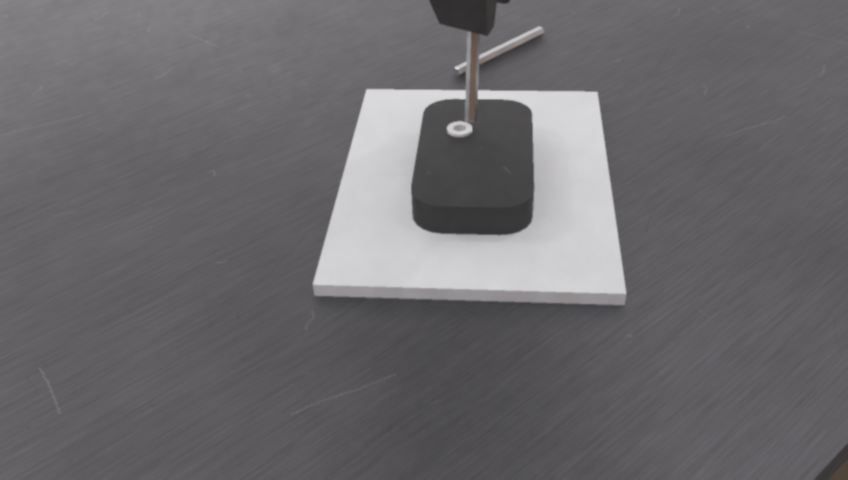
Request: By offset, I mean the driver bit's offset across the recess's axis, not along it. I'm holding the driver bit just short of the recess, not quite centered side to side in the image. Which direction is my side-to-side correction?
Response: Leftward.
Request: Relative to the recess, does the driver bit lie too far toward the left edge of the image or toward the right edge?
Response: It lies too far toward the right edge.
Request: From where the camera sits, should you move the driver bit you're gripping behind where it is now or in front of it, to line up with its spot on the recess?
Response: In front
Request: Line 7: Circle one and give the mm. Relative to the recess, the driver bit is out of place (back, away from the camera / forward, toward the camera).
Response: Back, away from the camera, 2.6 mm
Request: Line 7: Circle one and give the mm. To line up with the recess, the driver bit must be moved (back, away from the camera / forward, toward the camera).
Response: Forward, toward the camera, 2.6 mm
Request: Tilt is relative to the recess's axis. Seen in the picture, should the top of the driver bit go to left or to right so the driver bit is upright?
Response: left
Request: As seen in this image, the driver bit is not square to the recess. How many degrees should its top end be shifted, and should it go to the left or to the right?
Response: 2 degrees, to the left
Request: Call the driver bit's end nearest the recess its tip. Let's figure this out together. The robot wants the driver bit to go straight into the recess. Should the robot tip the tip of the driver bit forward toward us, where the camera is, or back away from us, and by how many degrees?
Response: Back away from us, 20 degrees.
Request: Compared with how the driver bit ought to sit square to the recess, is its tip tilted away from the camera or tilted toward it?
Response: Toward it
